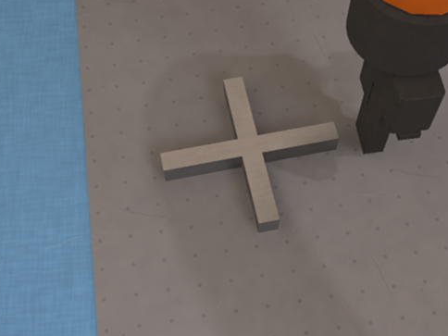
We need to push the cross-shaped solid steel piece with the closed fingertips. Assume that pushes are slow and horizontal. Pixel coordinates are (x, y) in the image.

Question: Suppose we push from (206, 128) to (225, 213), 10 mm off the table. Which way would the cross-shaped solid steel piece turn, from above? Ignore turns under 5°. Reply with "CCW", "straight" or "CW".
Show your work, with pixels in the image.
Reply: In the image, it goes mostly down.
The center of mass is at (249, 151).
The push's line passes left of the center of mass.
Pushing down, left of the center of mass, turns it counterclockwise.
Answer: CCW
